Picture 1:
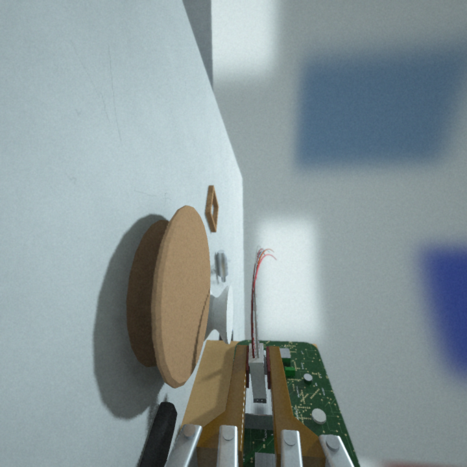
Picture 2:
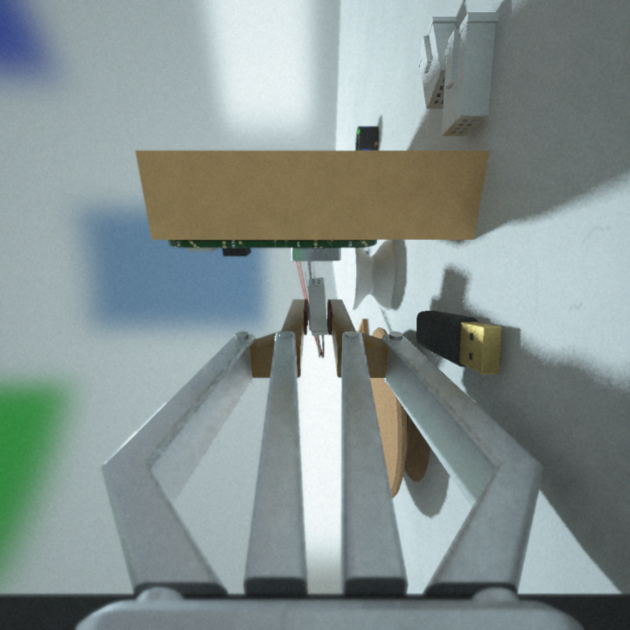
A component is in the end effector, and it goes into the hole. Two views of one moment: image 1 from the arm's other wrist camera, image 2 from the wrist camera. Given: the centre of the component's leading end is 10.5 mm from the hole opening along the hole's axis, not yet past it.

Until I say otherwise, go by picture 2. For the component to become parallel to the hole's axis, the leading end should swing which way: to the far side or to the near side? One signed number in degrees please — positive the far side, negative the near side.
+2
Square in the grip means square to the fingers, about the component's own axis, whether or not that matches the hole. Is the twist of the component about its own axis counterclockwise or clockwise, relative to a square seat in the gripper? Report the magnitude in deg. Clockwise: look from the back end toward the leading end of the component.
0 degrees
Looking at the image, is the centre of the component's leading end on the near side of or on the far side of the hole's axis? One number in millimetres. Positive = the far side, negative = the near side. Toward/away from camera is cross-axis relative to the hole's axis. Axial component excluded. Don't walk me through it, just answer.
-6.5
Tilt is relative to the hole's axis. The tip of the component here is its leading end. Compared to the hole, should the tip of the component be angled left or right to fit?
Right.
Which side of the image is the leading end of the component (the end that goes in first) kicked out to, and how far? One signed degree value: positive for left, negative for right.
5°
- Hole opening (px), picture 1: (259, 392)
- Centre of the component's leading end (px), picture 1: (259, 388)
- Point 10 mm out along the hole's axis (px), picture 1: (259, 379)
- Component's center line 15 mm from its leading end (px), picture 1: (257, 366)
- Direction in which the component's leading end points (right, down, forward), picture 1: [0.11, 0.97, 0.21]
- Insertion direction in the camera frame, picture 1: [0.04, 0.97, 0.25]
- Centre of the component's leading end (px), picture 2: (315, 281)
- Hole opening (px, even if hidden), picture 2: (316, 256)
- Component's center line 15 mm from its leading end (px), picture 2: (318, 311)
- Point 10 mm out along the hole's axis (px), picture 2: (316, 276)
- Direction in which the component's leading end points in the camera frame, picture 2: [-0.08, -0.92, -0.37]
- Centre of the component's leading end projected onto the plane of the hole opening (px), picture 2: (316, 258)
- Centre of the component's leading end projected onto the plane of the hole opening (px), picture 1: (260, 402)
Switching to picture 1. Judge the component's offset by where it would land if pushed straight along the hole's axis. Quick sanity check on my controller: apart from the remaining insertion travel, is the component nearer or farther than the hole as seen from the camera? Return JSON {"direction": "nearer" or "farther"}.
{"direction": "nearer"}
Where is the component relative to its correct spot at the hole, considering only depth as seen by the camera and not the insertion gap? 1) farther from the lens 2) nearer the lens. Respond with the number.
2
